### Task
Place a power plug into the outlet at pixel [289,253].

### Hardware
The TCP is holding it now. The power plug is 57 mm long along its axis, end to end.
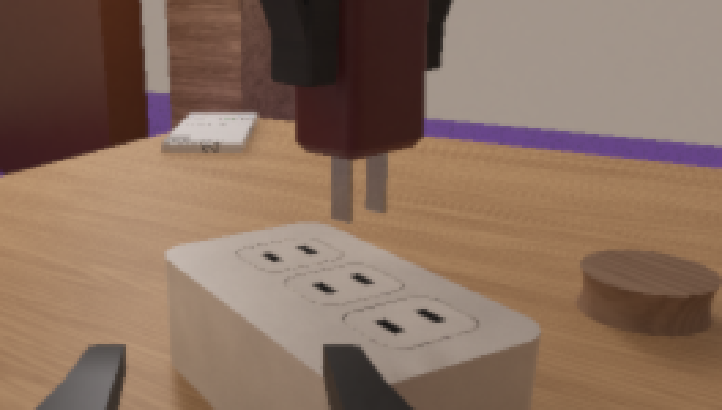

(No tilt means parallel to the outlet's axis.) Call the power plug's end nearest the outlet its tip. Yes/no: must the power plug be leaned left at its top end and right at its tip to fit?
no
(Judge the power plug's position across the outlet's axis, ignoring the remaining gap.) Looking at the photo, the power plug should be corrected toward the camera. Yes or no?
No
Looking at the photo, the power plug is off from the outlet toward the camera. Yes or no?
Yes
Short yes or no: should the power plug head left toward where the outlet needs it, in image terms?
Yes
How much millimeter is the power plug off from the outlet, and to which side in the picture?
19.5 mm to the right
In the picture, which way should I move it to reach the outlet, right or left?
left
